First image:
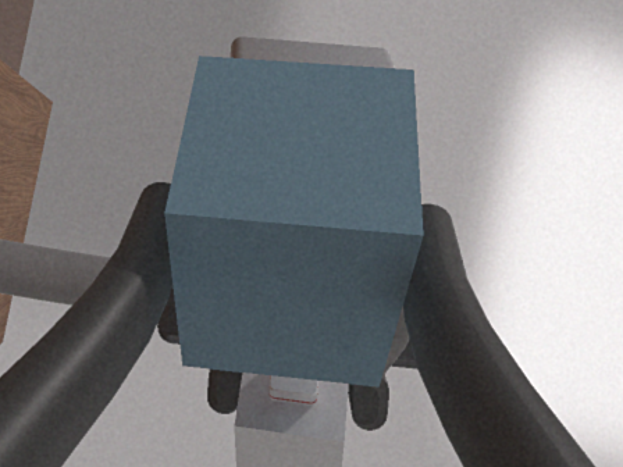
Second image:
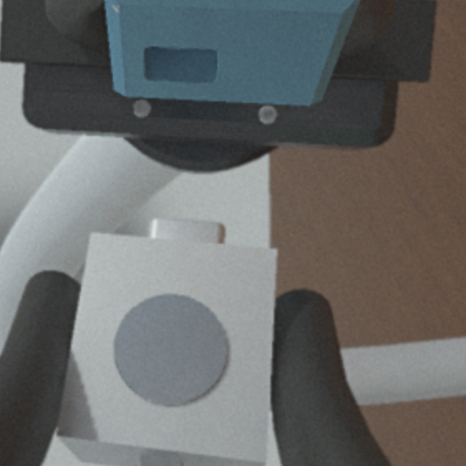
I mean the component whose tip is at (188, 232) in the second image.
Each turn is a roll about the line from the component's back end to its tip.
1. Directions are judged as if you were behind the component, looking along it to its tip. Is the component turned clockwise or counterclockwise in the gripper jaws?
counterclockwise
